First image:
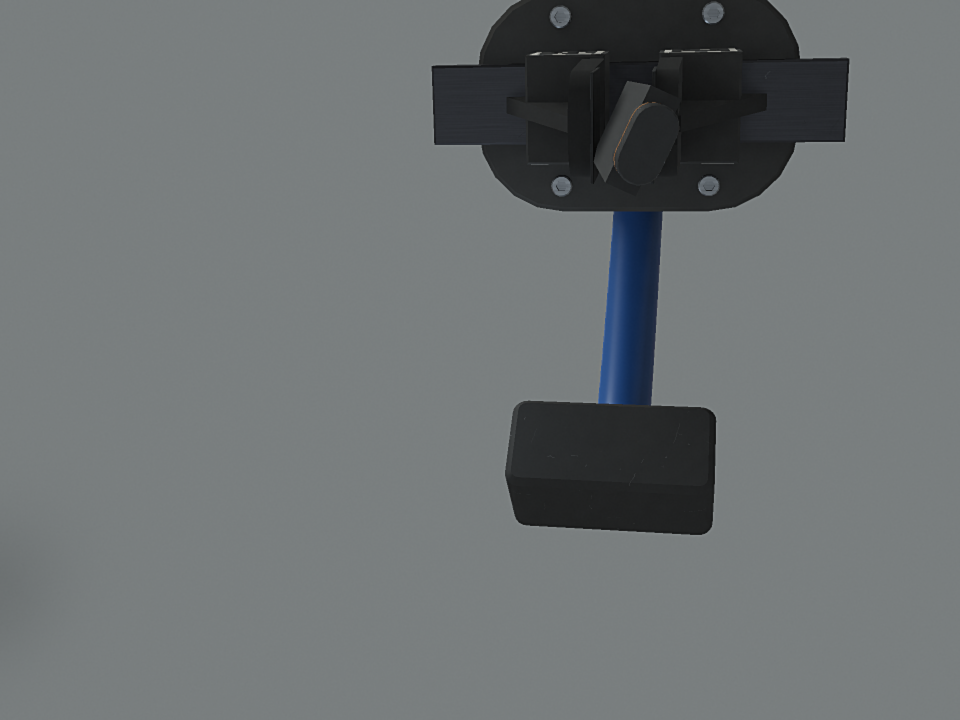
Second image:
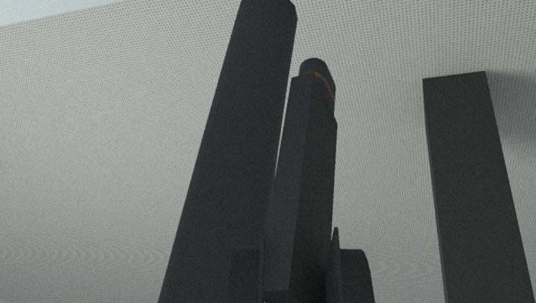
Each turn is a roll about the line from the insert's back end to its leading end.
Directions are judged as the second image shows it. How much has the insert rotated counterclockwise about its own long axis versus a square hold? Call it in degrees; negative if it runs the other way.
25

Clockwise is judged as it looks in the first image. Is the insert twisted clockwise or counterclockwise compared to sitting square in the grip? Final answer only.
clockwise

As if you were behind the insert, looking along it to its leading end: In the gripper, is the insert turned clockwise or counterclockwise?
counterclockwise

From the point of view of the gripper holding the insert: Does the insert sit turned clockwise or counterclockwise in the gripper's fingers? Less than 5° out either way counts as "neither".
counterclockwise
